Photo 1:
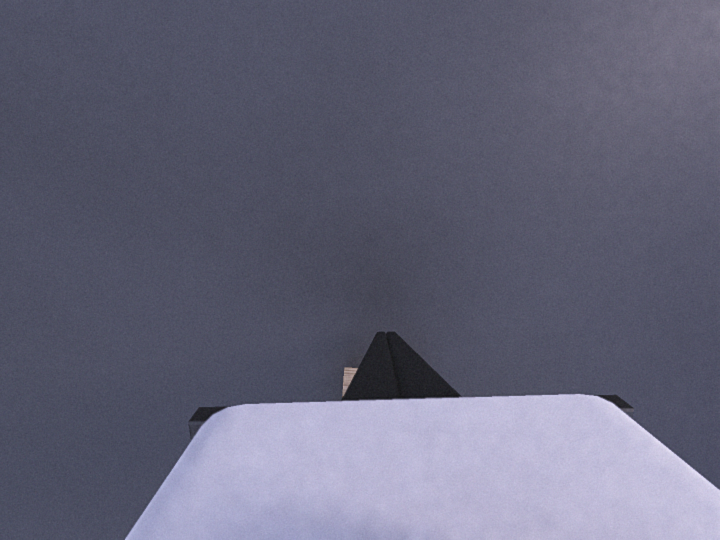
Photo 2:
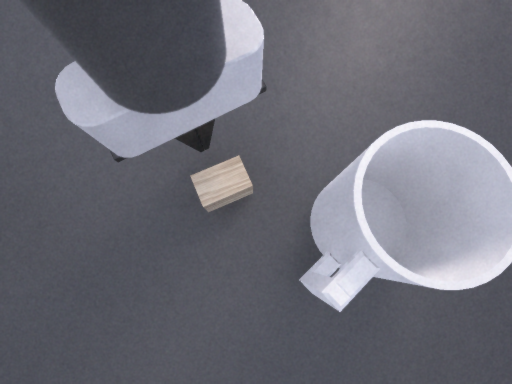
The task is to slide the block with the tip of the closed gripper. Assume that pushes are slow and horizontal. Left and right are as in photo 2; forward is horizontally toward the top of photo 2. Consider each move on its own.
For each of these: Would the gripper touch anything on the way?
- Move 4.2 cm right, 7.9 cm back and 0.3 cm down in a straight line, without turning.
Yes.
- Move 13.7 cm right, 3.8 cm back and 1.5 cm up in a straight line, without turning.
Yes.
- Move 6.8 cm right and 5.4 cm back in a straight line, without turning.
Yes.
